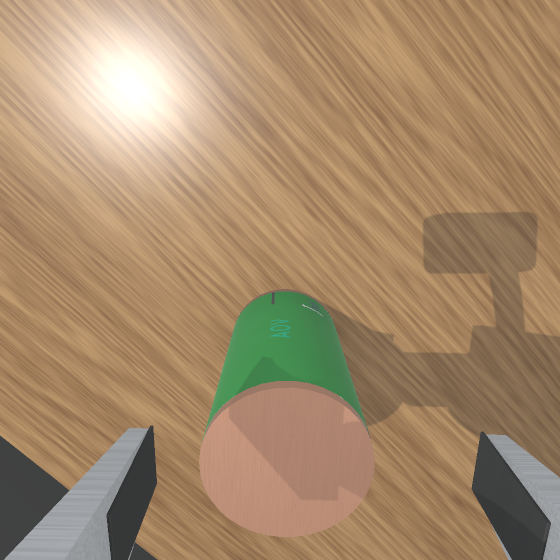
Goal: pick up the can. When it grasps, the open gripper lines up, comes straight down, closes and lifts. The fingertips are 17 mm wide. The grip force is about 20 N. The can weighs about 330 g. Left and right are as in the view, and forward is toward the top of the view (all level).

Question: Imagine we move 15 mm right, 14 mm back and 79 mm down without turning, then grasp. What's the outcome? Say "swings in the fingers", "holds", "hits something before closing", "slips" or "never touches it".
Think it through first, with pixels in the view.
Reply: Open fingertips: (243, 364) and (428, 367)
Their height above the table: 90 mm
Way in: a finger hits the can at (234, 424).
Answer: hits something before closing
